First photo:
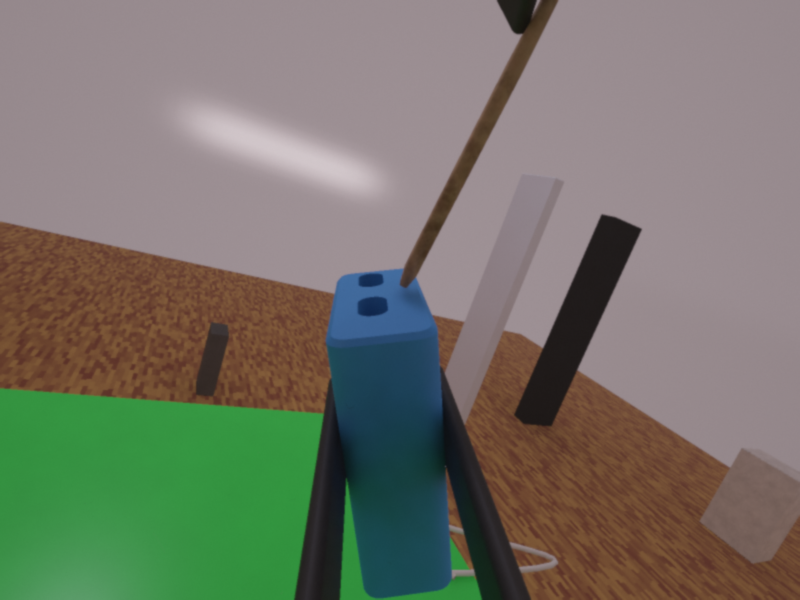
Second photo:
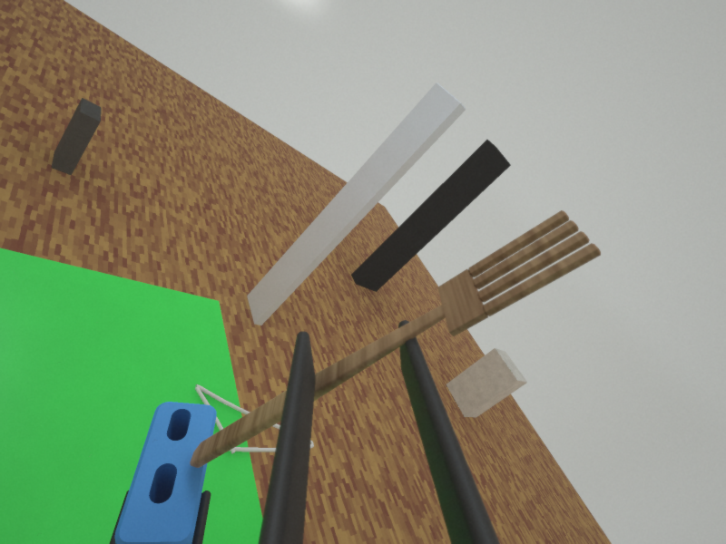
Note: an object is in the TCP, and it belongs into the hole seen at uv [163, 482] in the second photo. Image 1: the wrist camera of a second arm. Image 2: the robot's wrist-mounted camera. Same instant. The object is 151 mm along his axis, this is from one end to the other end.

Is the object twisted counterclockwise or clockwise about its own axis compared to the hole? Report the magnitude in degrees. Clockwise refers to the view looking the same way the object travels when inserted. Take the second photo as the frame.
8° clockwise
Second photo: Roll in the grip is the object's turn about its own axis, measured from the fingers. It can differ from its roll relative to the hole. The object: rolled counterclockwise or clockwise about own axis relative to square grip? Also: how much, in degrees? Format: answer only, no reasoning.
8° clockwise
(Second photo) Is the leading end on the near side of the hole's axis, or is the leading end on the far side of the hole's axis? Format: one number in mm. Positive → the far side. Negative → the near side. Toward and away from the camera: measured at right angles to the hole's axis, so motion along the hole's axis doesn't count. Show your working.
The second photo: leading end at [194, 458], hole at [163, 482]
The first photo: leading end at [403, 284], hole at [372, 305]
Let g be the gap along the axis, d the offset away from the second photo's camera, and s the offset to the right in the second photo
s ≈ 9.5 mm
In the second photo it looks 6.8 mm out along the axis: 0.39 g + 0.92 d - 0.06 s = 6.8
In the first photo it looks 4.8 mm out along the axis: 0.94 g + 0.34 d + 0.04 s = 4.8
Solving: g = 2.1 mm, d = 7.1 mm
Final answer: +7.1
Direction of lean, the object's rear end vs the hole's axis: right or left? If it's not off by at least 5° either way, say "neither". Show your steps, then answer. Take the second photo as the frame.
Leading end at [194, 458]
50 mm back along its center line: [285, 404]
If it were straight, that would be at [206, 379]
The difference has a component of 82.1 px right
At about 3.26 px/mm, that's 82.1 / 3.26 = 25.2 mm
Its rear end leans asin(25.2 / 50) = 30° that way, so its leading end points left
Final answer: right
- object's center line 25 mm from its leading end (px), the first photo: [448, 196]
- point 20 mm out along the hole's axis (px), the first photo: [363, 224]
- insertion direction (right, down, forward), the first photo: [0.08, 0.94, 0.33]
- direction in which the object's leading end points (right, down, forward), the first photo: [-0.44, 0.85, 0.29]
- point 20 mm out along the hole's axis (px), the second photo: [165, 455]
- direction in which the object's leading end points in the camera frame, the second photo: [-0.76, 0.53, 0.37]
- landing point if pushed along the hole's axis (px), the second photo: [193, 460]
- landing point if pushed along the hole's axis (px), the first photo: [404, 291]
